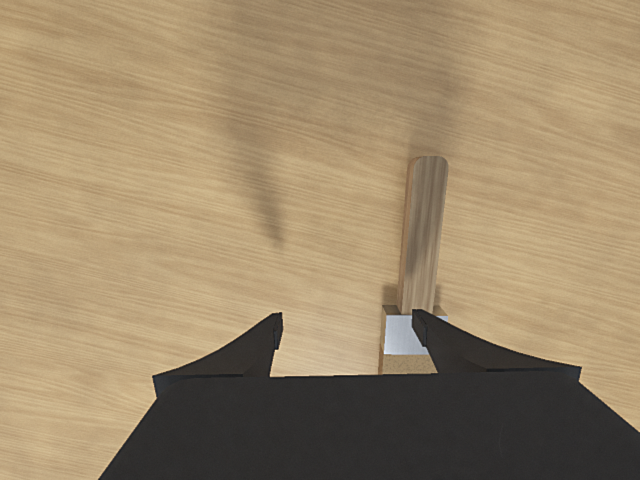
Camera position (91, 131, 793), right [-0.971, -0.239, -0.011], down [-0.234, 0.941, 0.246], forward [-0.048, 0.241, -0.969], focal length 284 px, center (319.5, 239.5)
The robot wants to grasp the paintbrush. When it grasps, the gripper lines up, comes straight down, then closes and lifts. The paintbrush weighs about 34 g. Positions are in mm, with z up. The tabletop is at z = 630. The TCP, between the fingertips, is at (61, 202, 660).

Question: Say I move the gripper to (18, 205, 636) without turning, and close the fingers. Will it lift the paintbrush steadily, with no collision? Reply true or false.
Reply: true
